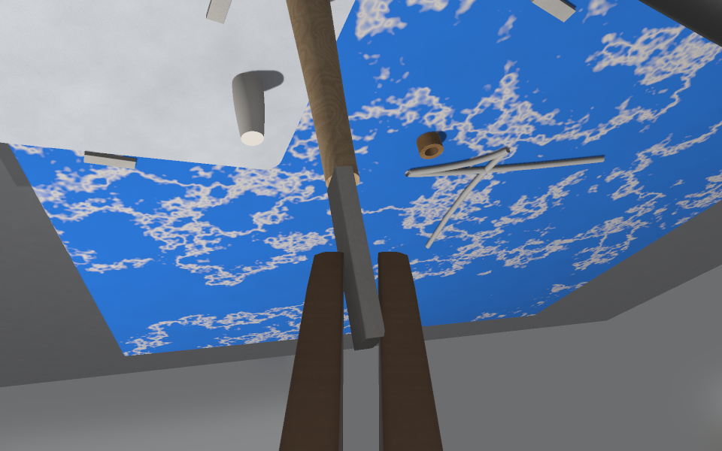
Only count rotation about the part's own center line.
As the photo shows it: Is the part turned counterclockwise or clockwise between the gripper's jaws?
Clockwise
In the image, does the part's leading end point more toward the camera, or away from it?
Away
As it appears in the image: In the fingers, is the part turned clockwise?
Yes
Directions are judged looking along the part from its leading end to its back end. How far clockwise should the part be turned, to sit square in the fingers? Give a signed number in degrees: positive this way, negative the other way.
14
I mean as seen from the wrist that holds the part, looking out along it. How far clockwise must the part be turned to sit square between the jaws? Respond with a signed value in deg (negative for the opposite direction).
-14
